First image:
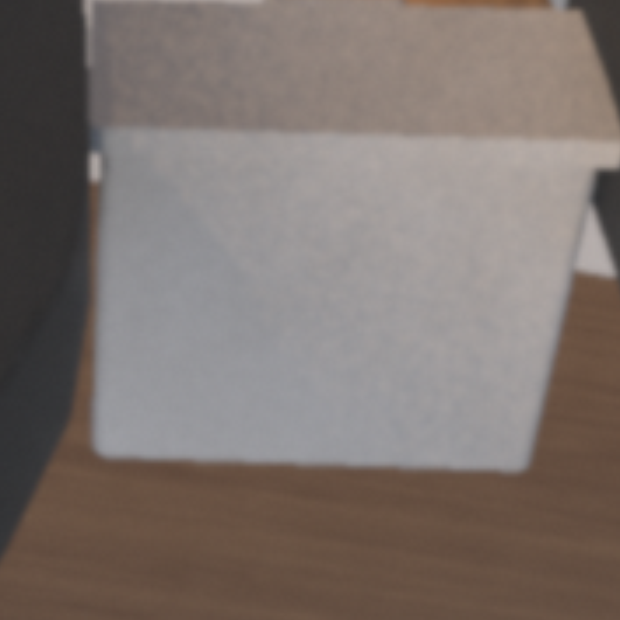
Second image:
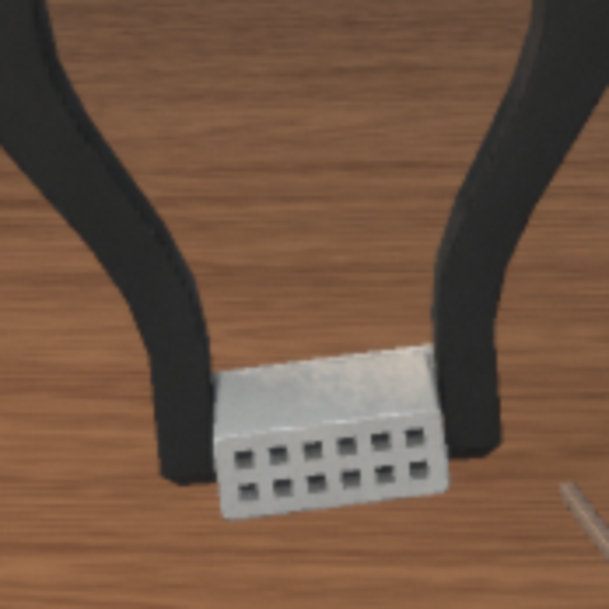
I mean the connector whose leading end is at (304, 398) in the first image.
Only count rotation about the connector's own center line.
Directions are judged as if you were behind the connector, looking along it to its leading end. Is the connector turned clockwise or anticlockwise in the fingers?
clockwise
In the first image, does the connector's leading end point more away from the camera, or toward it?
away
